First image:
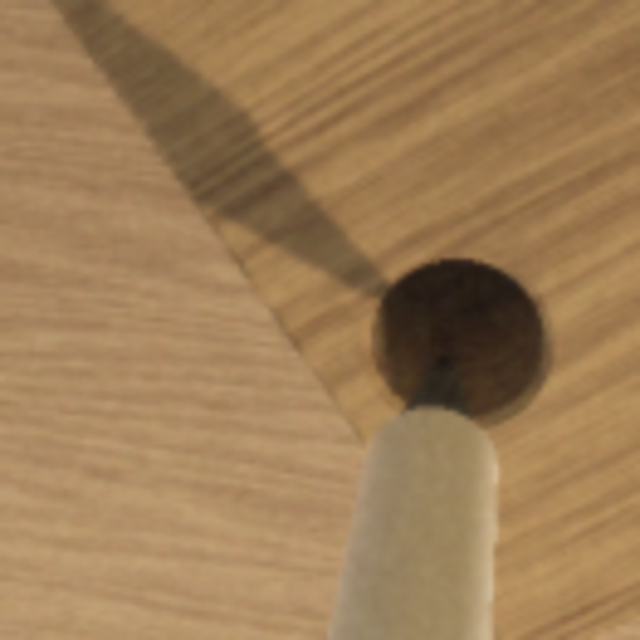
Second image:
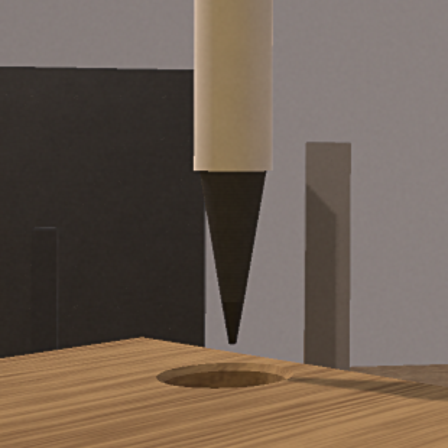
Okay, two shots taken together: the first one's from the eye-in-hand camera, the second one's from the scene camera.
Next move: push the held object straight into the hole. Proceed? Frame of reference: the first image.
Yes. It's lined up and straight, so slide it straight in.
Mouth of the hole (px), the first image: (456, 344)
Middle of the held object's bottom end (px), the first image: (444, 360)
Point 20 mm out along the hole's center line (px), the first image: (449, 407)
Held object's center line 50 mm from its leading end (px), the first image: (419, 559)
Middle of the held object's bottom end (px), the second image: (232, 343)
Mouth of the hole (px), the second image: (225, 374)
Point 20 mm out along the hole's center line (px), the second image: (226, 260)
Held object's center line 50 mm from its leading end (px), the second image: (233, 58)
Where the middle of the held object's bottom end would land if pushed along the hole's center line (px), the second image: (232, 374)
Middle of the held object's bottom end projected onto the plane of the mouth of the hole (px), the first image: (447, 344)

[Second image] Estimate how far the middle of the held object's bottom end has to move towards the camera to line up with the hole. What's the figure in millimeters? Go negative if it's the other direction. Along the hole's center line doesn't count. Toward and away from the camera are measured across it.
0.3

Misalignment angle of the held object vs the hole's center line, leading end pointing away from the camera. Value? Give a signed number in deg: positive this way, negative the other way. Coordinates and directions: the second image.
0
